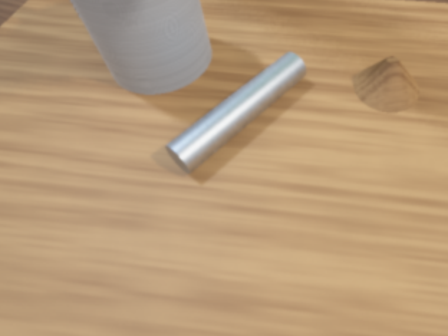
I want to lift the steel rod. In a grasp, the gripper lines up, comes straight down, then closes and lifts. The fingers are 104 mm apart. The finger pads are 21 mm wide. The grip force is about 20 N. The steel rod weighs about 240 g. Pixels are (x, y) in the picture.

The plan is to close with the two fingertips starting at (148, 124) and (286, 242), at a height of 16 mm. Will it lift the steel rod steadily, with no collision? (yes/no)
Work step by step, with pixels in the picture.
Way in: clear.
The fingers overlap it by 5 mm from their tips.
They meet a corner or a slope.
That's too steep for friction to hold.
Answer: no
